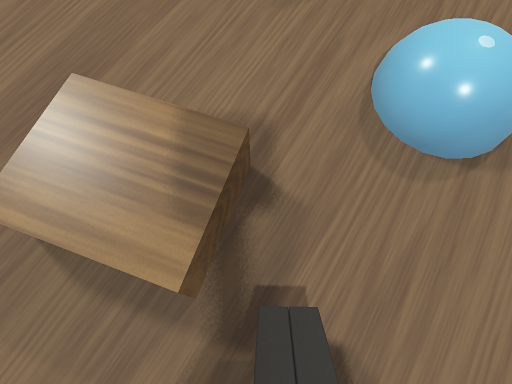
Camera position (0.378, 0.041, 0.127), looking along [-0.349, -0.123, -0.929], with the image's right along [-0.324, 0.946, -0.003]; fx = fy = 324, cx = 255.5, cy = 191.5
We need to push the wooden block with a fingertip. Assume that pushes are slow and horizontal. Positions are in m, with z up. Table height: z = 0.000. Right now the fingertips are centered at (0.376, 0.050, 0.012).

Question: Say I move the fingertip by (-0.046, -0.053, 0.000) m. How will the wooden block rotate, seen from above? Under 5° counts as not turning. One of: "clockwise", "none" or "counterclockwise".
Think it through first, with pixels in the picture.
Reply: The push goes from (287, 323) to (192, 160).
In the picture, it goes mostly up.
The center of mass is at (133, 185). Projected to the push's height, it's at (136, 188).
The push's line passes right of the center of mass.
Pushing up, right of the center of mass, turns it counterclockwise.
Answer: counterclockwise
